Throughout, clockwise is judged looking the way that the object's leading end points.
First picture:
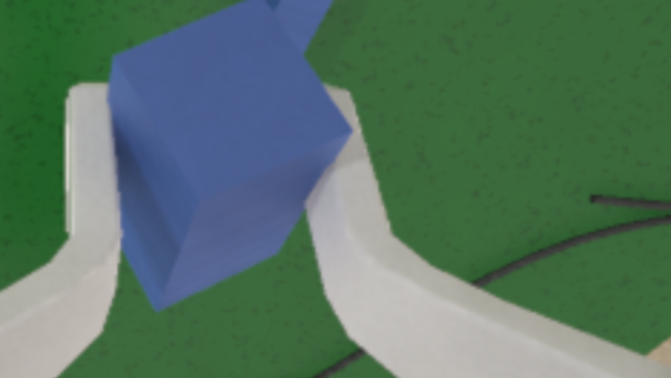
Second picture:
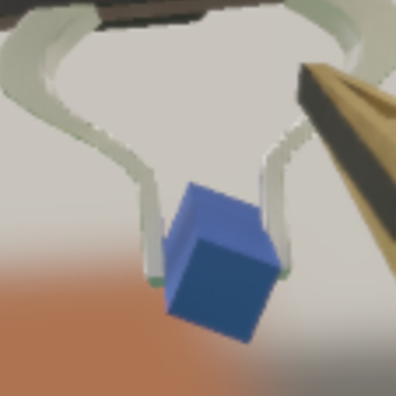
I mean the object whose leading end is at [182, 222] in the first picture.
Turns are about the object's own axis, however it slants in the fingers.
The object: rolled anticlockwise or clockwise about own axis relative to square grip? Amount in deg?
Anticlockwise, 26 degrees
